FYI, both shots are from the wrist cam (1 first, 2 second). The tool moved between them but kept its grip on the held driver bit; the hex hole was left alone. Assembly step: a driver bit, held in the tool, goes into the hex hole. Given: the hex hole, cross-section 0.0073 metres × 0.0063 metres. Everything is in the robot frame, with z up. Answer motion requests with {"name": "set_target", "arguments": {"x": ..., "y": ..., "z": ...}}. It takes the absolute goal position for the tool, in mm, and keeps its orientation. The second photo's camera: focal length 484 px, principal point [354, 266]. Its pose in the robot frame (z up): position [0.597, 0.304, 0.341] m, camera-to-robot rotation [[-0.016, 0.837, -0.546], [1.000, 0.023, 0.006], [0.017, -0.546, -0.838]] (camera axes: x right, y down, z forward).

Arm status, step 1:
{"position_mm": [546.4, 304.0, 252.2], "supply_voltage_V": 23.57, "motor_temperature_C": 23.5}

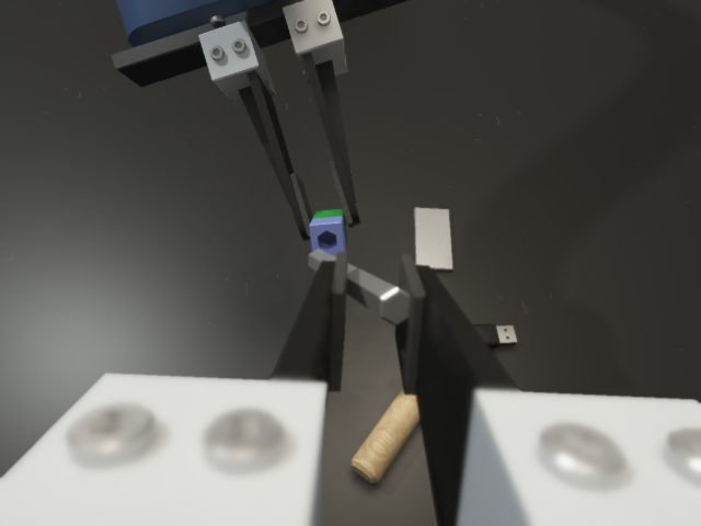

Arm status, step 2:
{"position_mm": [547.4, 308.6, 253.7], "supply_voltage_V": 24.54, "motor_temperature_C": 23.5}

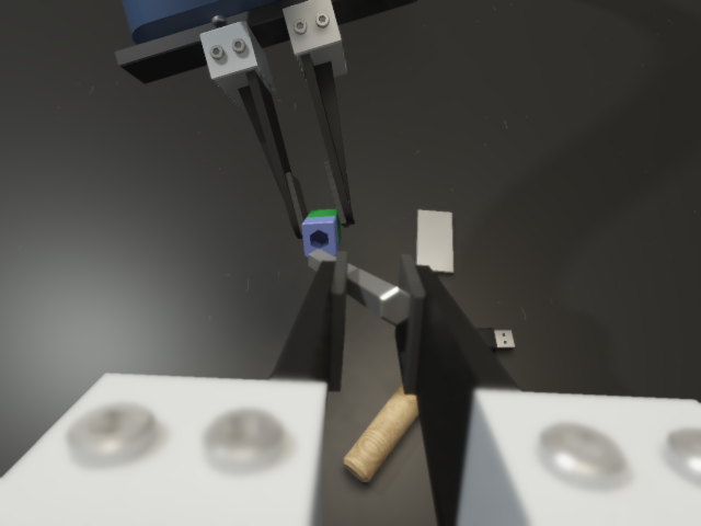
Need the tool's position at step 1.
[546.4, 304.0, 252.2]

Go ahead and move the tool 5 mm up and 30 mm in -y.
{"name": "set_target", "arguments": {"x": 547.4, "y": 278.6, "z": 258.7}}
